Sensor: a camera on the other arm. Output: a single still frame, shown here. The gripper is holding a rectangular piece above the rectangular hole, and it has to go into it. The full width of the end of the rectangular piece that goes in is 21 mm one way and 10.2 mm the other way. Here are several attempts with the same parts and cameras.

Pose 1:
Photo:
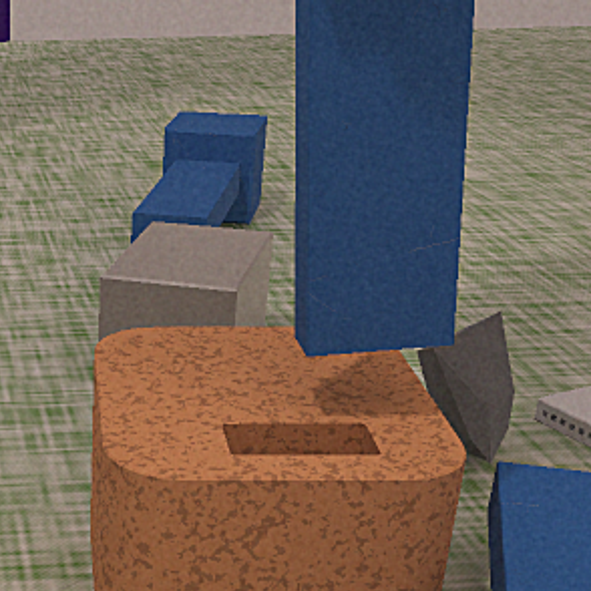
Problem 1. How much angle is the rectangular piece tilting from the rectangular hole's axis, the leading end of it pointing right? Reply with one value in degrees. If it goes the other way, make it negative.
6
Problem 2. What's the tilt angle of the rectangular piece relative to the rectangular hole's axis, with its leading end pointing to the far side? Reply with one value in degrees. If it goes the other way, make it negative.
-2
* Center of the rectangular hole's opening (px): (299, 438)
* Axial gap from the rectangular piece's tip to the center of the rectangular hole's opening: 11.4 mm

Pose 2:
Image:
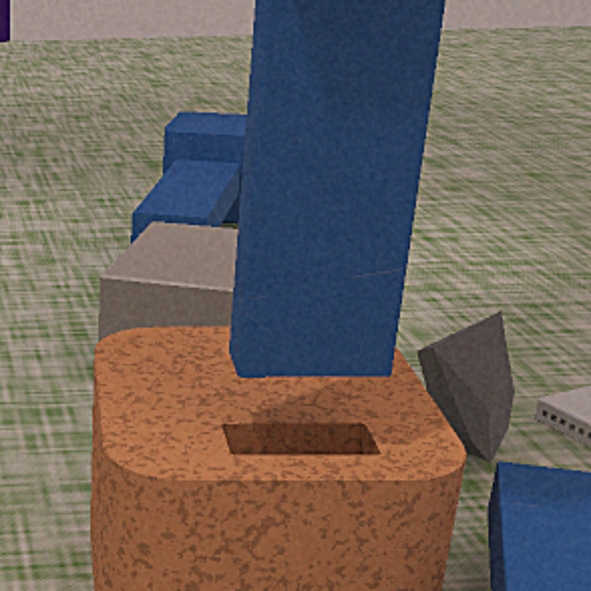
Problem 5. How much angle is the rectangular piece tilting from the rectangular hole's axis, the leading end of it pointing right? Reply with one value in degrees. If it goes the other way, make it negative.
0
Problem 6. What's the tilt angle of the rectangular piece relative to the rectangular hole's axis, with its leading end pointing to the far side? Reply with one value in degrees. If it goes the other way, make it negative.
0
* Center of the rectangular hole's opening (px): (299, 438)
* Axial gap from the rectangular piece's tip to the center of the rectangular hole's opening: 11.8 mm

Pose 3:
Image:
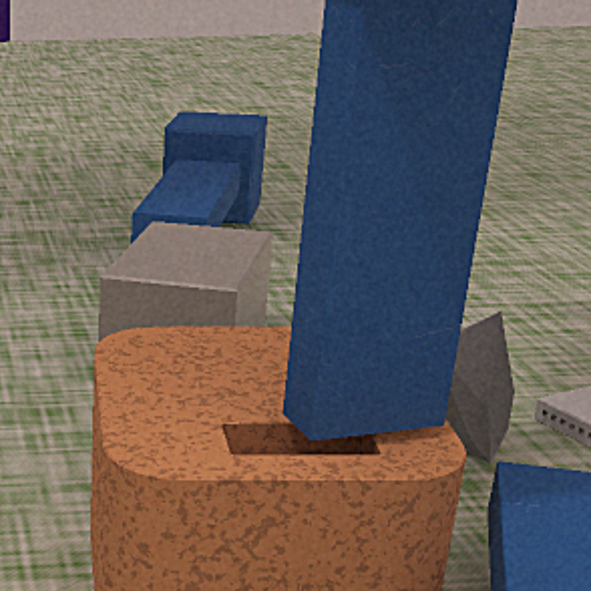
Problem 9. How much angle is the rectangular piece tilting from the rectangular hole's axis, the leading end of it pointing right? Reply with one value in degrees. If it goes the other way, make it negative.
0
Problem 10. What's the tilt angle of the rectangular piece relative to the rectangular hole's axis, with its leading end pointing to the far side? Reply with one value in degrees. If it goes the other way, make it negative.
0
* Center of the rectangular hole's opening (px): (299, 438)
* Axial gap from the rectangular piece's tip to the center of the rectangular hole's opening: 2.0 mm

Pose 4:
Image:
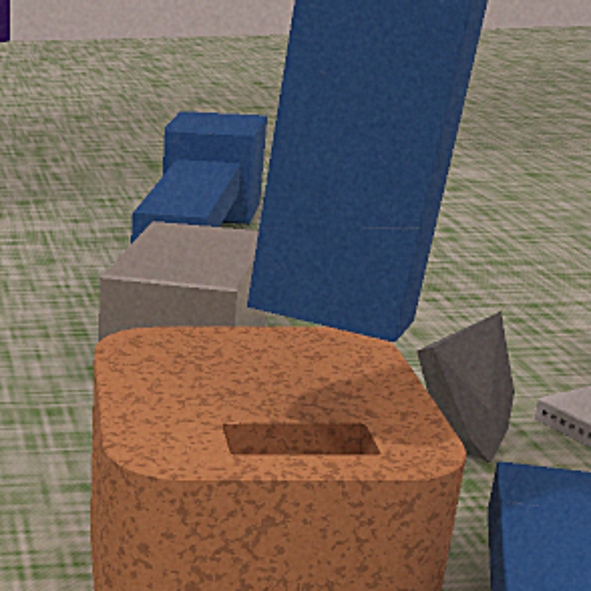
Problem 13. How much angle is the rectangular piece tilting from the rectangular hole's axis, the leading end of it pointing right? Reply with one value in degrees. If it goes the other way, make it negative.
-4
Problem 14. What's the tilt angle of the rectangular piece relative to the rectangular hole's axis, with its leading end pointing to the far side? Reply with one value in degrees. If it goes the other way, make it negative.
0
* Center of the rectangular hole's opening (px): (299, 438)
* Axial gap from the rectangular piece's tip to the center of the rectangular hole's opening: 18.8 mm

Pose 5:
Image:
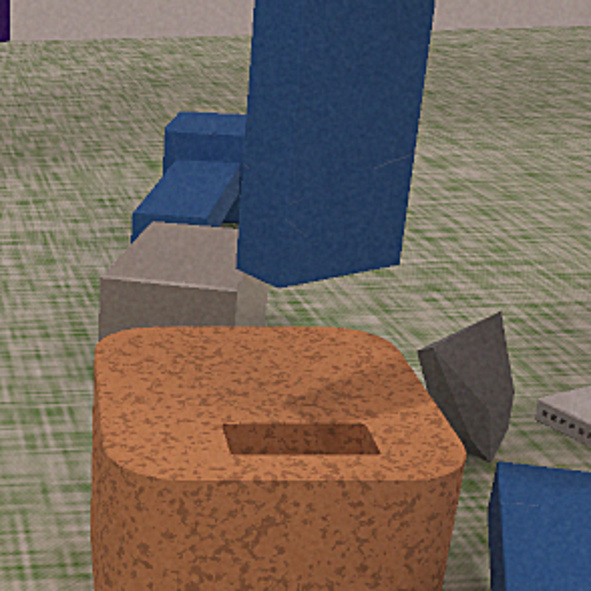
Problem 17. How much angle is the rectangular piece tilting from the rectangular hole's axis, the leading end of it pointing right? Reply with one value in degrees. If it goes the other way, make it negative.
0
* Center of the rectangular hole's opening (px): (299, 438)
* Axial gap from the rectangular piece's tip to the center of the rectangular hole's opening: 24.2 mm

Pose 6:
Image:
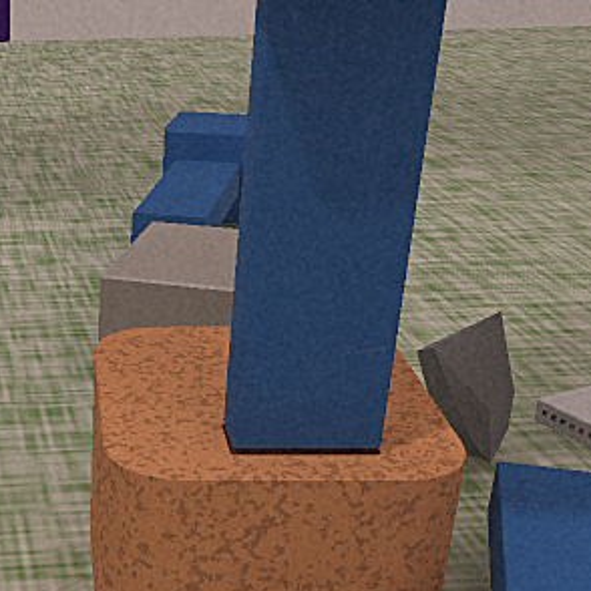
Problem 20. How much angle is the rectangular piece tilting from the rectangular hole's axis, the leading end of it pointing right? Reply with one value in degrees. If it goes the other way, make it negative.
0
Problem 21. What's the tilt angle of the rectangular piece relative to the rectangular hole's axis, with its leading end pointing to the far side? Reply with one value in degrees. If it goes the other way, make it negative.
0
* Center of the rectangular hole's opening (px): (299, 438)
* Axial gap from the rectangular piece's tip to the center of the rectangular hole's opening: 1.0 mm

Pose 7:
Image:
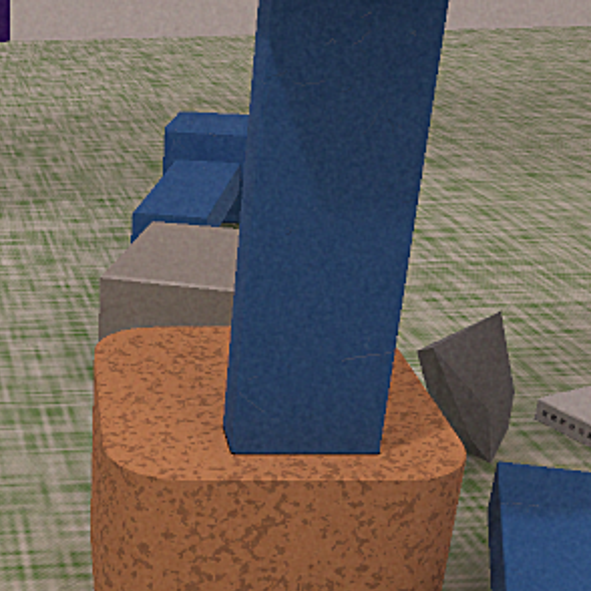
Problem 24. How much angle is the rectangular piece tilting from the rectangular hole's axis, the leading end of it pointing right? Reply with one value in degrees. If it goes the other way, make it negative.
0
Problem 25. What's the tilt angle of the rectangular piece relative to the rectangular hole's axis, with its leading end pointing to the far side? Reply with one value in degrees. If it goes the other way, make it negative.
0
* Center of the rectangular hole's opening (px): (299, 438)
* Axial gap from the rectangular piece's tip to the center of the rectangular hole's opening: 0.2 mm

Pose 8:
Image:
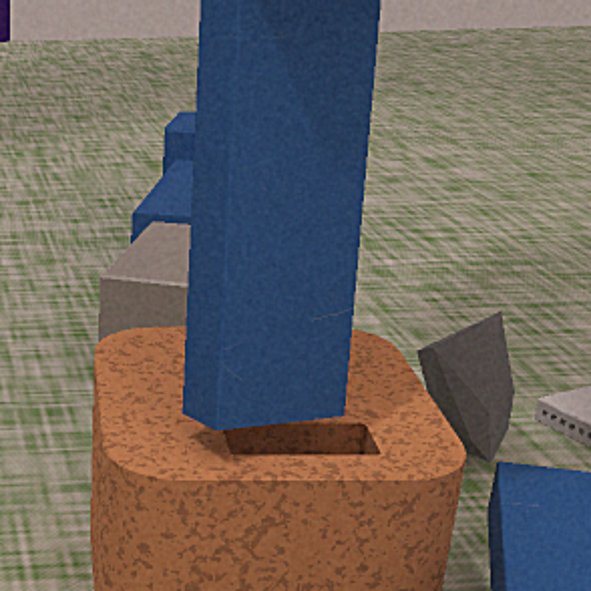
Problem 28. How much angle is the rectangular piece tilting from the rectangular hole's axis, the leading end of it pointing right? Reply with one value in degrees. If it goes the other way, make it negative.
2
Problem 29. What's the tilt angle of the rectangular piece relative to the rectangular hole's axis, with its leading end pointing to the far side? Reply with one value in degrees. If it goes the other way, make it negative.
-10
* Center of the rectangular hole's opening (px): (299, 438)
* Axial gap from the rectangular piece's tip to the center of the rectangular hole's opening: 4.3 mm
